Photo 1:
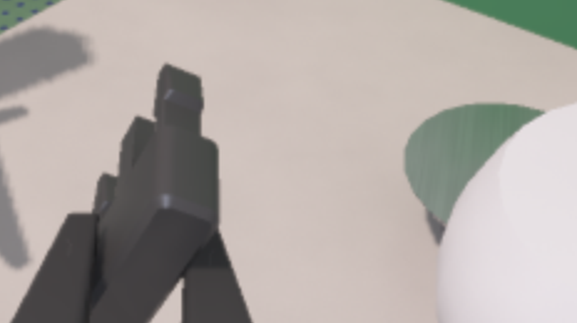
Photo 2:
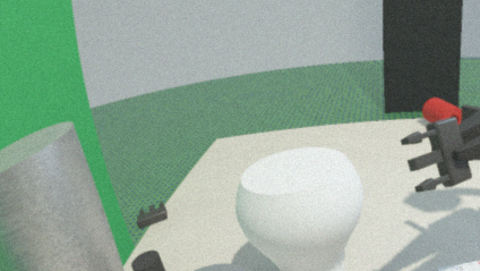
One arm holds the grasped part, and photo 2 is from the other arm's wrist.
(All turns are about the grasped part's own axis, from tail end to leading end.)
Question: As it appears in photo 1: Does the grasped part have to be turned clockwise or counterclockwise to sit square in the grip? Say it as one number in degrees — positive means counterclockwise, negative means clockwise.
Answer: 21
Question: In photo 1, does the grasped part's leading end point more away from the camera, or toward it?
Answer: away
